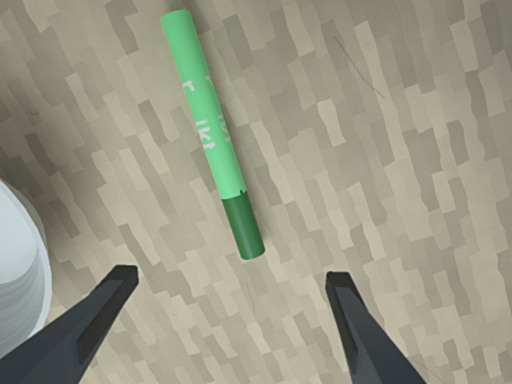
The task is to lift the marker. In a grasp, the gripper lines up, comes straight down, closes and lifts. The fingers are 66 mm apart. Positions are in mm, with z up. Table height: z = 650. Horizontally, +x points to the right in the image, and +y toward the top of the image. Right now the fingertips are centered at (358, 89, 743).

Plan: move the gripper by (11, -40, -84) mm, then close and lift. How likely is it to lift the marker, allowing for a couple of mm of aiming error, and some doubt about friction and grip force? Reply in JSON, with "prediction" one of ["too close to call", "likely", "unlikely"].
{"prediction": "unlikely"}

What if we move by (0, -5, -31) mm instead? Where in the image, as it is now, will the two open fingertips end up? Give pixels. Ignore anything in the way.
(165, 249) and (312, 253)

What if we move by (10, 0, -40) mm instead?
(191, 232) and (332, 236)

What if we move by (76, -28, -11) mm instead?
(341, 326) and (506, 331)
